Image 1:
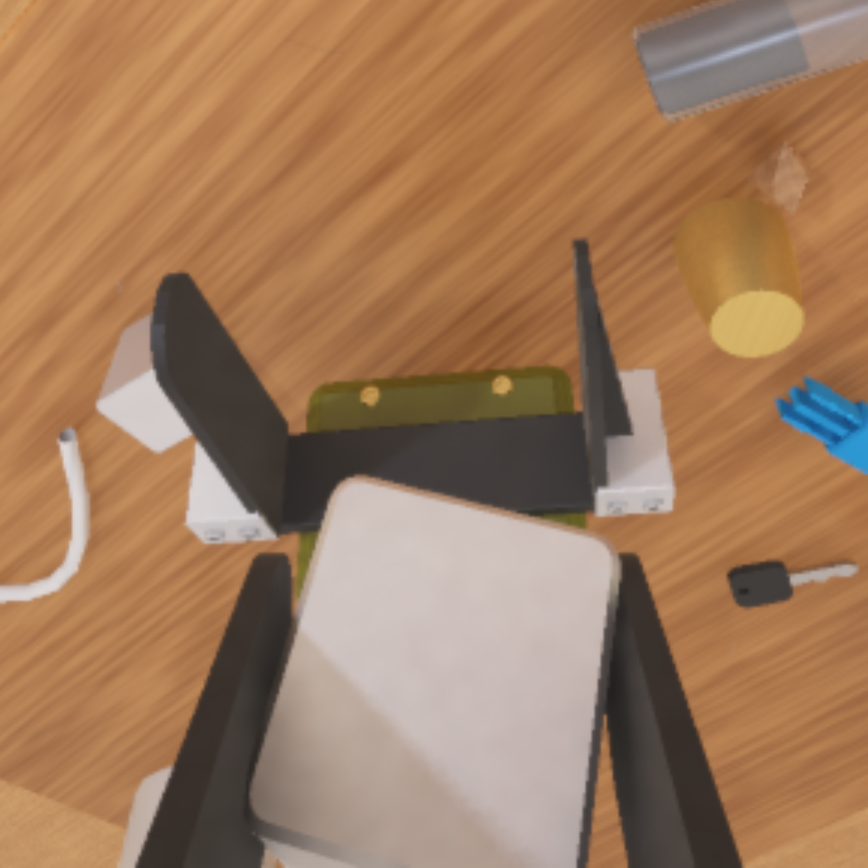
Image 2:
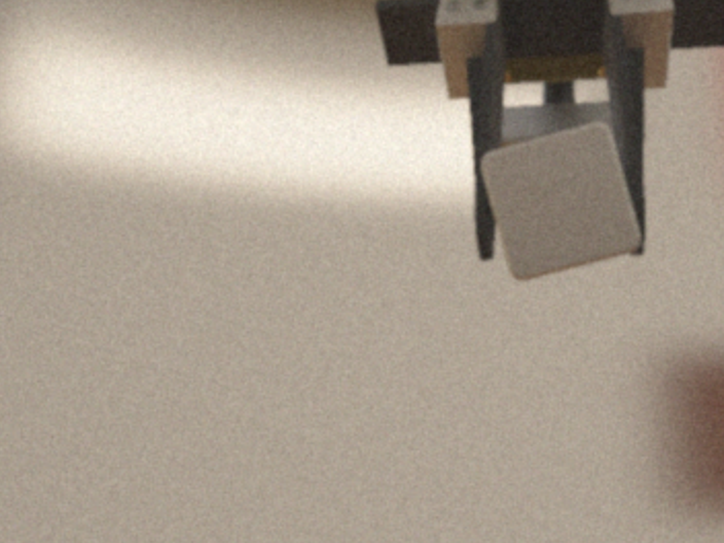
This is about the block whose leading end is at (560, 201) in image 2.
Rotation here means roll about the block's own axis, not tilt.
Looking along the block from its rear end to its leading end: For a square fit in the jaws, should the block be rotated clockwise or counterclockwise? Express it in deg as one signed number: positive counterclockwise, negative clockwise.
+13.3
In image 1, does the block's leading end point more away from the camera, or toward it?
Away
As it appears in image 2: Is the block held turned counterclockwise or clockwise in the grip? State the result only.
Counterclockwise
